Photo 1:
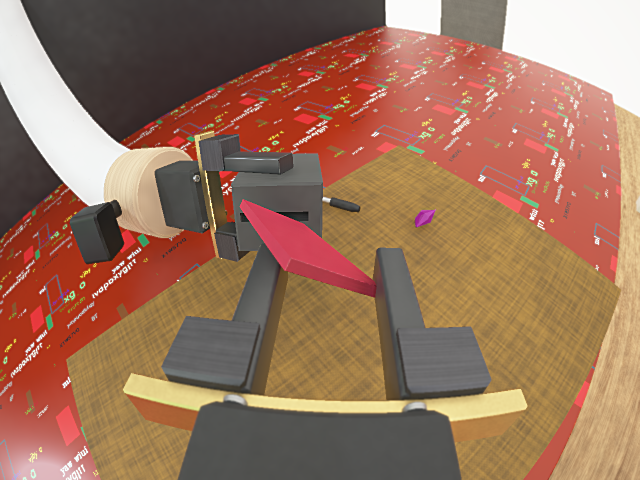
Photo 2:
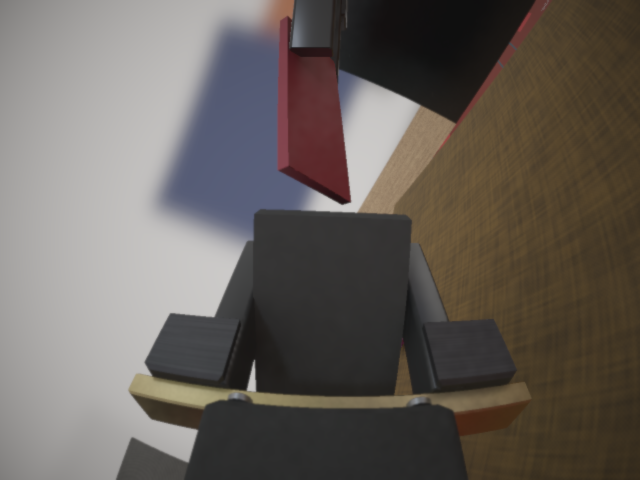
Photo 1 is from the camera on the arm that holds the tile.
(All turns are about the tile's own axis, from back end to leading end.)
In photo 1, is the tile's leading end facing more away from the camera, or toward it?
away

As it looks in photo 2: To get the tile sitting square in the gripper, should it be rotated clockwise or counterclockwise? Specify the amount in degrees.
26.9° clockwise

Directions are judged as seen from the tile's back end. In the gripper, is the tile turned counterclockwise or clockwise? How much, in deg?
26.9° clockwise

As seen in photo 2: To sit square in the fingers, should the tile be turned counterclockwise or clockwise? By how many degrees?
26.9° clockwise

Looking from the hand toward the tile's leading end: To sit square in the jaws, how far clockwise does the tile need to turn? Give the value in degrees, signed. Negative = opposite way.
-26.9
